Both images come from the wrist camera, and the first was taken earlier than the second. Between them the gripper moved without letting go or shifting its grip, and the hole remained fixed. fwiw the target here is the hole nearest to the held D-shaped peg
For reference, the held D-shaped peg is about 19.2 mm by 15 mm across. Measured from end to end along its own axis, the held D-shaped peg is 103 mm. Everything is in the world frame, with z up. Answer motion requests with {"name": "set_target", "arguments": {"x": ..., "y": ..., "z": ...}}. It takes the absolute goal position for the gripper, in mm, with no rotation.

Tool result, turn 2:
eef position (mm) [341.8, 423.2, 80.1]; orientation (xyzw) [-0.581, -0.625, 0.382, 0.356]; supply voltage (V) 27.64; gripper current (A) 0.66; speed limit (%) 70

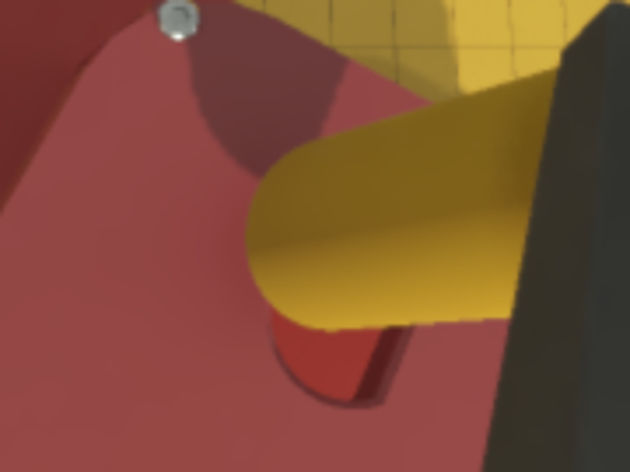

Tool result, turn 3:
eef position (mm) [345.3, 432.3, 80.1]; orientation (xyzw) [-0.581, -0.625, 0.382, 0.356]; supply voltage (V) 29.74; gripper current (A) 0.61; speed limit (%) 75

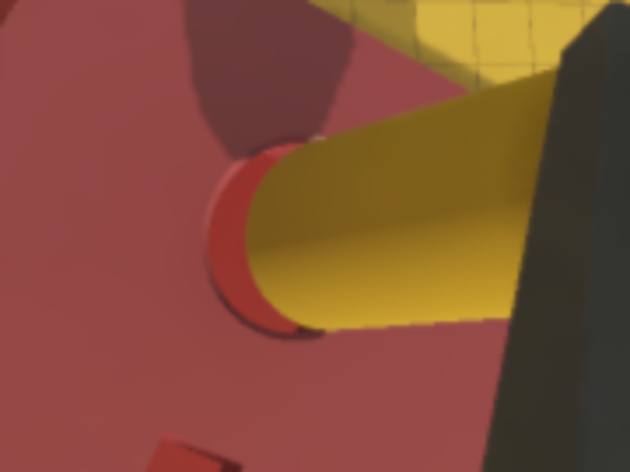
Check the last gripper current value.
0.61 A
